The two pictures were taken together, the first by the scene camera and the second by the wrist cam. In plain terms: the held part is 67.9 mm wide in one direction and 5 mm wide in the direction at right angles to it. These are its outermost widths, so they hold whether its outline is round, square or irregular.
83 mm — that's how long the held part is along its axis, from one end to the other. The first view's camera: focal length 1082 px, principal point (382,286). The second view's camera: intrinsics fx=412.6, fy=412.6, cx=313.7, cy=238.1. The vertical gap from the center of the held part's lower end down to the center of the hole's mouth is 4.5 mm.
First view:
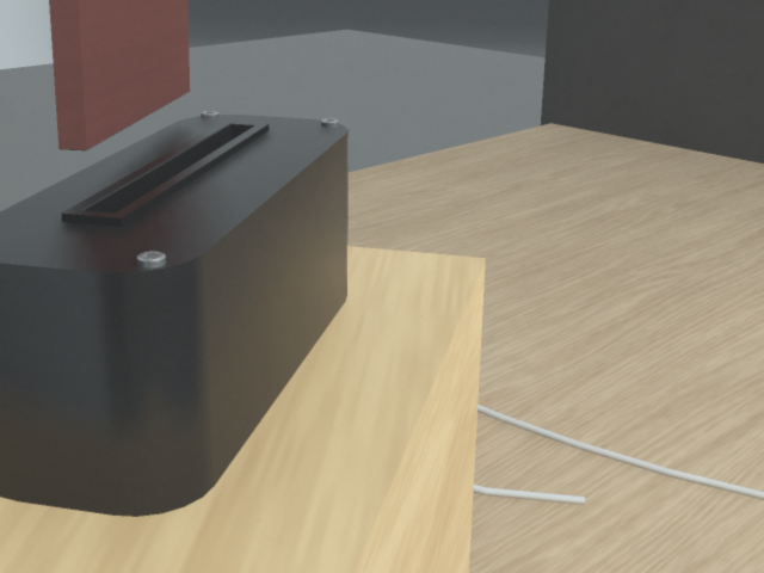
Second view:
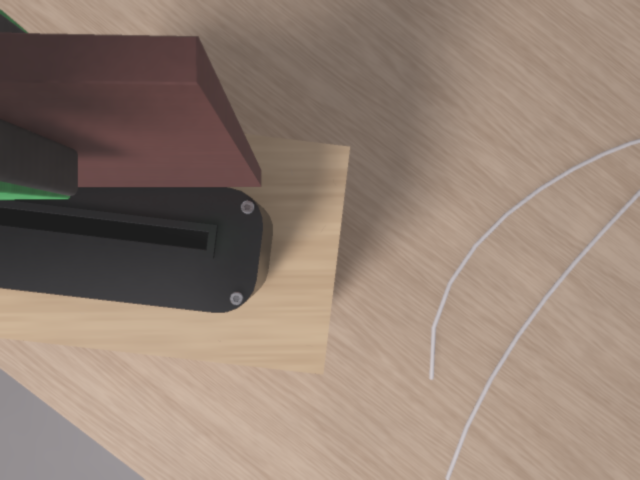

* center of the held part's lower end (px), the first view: (134,116)
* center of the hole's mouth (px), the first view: (181,161)
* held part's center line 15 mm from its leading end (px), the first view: (130,41)
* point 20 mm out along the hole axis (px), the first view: (176,54)
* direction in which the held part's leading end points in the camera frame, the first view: [-0.03, 0.95, 0.33]
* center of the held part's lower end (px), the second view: (147,178)
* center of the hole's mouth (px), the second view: (96,227)
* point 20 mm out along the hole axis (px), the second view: (57,224)
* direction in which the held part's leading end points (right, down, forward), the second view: [-0.05, 0.00, 1.00]
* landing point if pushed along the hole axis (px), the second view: (153,180)
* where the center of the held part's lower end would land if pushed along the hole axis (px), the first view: (135,138)
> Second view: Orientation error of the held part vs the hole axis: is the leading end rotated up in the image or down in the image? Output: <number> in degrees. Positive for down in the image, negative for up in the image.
0
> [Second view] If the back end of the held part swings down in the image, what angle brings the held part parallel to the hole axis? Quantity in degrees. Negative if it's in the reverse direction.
0
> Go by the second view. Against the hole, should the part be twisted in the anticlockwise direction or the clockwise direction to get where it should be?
clockwise
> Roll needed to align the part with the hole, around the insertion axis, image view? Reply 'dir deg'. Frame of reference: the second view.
cw 7
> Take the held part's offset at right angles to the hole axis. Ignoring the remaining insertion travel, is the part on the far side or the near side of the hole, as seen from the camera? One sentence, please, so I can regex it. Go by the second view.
It is on the near side.
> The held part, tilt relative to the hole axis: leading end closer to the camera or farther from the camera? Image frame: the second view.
farther
